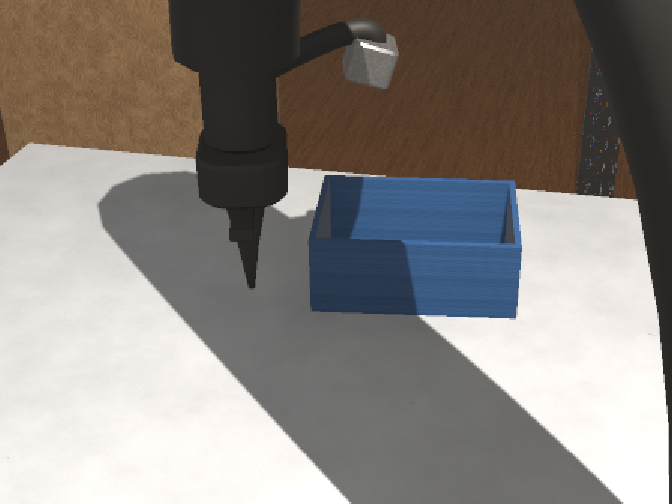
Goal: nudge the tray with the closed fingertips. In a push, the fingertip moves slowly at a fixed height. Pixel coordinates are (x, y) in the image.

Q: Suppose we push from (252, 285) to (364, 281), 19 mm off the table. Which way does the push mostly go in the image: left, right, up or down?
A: right

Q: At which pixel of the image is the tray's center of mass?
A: (416, 252)

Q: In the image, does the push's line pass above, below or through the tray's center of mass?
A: Below it

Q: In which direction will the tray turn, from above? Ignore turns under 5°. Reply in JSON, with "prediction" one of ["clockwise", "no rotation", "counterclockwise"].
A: {"prediction": "counterclockwise"}
